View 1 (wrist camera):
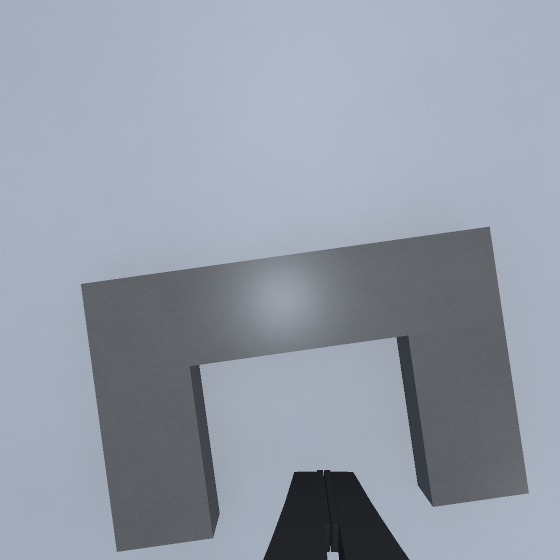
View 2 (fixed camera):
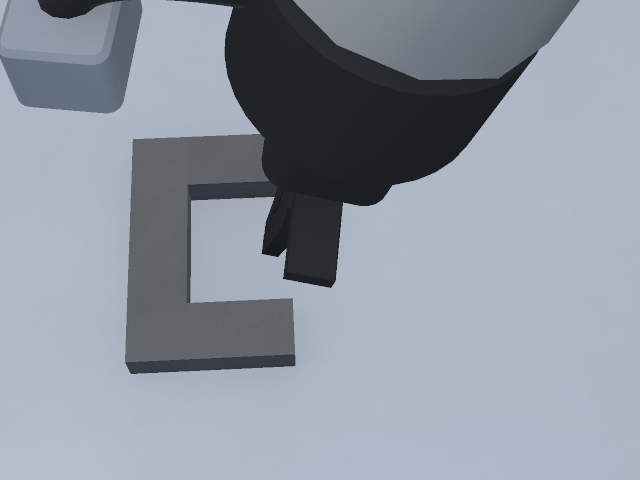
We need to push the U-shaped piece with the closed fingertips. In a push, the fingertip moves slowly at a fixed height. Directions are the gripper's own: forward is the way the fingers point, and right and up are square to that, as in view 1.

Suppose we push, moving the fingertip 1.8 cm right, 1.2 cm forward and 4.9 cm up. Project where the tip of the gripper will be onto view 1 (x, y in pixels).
(404, 258)

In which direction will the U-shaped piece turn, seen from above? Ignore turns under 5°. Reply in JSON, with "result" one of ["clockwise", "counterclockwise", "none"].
{"result": "counterclockwise"}
